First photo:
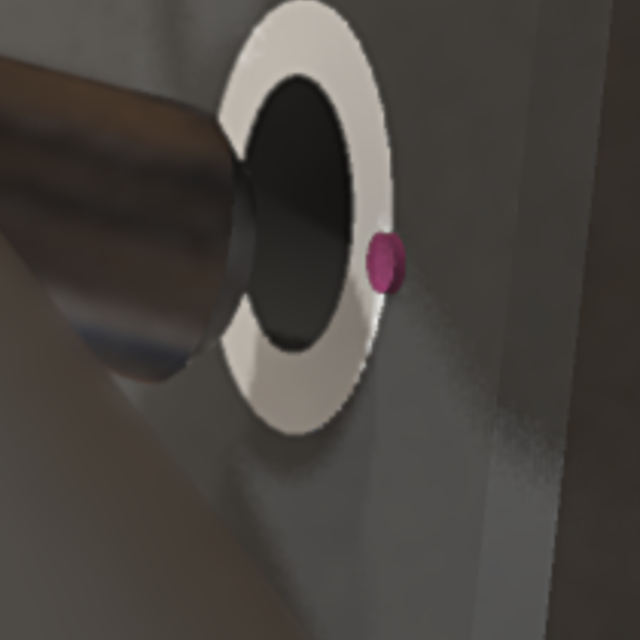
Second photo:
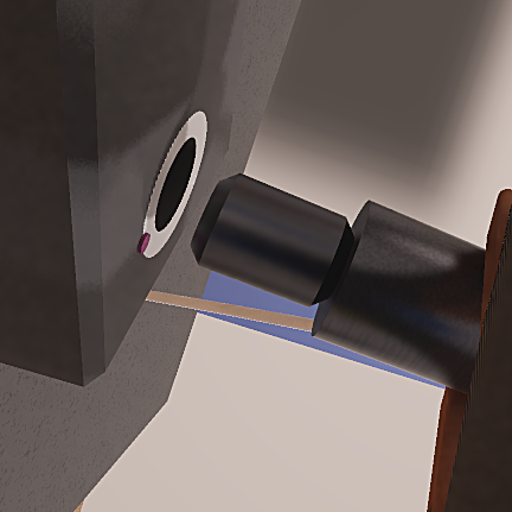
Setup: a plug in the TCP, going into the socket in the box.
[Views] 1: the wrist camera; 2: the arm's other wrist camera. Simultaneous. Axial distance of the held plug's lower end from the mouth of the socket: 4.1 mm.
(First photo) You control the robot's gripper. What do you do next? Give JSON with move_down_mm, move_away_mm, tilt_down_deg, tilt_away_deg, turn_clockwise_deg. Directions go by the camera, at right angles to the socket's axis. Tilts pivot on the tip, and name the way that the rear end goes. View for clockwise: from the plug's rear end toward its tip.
{"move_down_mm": -1.8, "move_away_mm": 2.9, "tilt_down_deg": 8, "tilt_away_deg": 0, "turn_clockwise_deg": 0}
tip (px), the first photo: [212, 253]
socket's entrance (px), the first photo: [293, 212]
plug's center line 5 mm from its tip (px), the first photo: [74, 217]
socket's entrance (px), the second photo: [175, 184]
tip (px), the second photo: [205, 213]
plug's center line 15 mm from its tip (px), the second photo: [349, 270]
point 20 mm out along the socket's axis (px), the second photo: [368, 247]
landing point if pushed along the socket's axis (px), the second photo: [162, 199]
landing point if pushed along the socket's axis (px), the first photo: [328, 267]
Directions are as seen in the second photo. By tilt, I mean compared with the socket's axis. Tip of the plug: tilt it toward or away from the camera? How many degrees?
Away, 7°
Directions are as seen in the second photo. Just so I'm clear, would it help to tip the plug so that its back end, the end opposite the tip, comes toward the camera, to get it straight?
Yes
